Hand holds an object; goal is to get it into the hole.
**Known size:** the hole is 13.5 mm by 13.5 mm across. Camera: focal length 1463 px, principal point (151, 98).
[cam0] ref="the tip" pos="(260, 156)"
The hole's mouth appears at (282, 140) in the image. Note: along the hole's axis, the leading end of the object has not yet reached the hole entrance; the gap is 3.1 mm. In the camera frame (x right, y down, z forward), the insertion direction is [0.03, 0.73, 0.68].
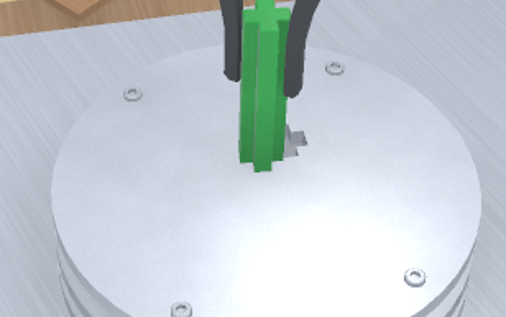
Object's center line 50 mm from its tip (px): (266, 26)
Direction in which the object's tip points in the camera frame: [0.02, 0.70, 0.71]
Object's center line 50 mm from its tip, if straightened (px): (265, 20)
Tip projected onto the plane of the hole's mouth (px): (260, 164)
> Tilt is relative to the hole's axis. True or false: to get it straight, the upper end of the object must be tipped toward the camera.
False
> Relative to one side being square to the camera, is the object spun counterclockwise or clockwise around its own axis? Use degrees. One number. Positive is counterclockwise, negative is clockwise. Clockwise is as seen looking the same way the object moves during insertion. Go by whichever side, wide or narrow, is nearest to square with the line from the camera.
8
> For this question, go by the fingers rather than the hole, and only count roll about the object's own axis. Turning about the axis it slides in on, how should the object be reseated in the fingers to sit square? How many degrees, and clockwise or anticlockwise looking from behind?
28 degrees clockwise
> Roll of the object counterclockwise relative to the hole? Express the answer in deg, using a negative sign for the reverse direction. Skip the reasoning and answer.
-6
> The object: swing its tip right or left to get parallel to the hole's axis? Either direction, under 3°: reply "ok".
ok
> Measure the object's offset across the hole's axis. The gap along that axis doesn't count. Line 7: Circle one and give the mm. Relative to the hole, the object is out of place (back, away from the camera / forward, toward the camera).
Forward, toward the camera, 9.7 mm
